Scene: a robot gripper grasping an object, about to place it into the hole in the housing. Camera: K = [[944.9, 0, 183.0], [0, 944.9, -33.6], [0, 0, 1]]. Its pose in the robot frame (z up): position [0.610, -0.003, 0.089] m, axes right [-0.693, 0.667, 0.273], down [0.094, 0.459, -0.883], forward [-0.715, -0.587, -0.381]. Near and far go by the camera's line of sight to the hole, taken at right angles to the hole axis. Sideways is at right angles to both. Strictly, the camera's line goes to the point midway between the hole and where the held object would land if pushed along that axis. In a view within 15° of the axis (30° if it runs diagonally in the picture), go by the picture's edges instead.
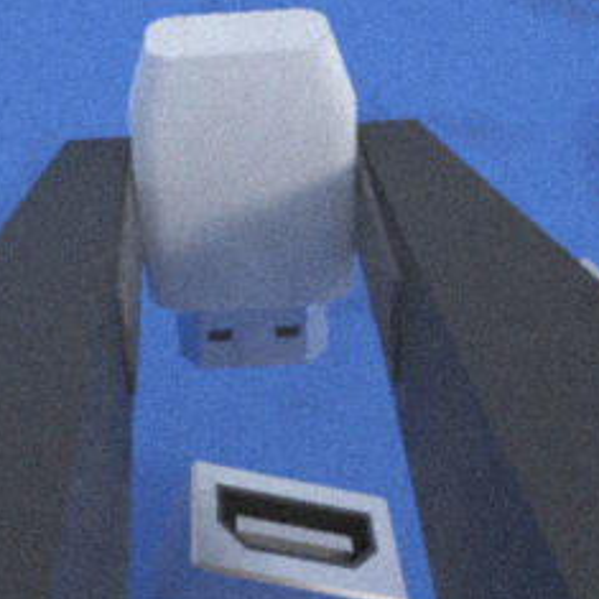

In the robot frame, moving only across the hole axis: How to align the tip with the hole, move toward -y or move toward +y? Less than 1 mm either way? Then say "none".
+y
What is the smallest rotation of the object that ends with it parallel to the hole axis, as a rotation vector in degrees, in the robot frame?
[-14, -14, 0]
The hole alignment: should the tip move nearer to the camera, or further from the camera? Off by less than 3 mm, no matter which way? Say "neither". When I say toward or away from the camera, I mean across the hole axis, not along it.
nearer
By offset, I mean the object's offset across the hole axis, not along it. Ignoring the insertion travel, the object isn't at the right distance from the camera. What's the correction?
Bring it closer to the camera.
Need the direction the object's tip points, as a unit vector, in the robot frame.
[-0.24, 0.24, -0.94]
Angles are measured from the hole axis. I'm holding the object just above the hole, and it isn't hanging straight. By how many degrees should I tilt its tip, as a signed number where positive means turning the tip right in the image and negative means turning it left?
-18°
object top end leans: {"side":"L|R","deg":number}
{"side":"L","deg":18}
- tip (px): (253, 350)
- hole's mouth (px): (297, 528)
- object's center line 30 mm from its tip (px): (239, 75)
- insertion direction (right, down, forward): [-0.27, 0.88, 0.38]
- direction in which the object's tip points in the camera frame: [0.07, 0.92, 0.39]
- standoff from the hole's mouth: 11.3 mm
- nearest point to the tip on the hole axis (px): (338, 443)
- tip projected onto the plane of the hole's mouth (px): (219, 433)
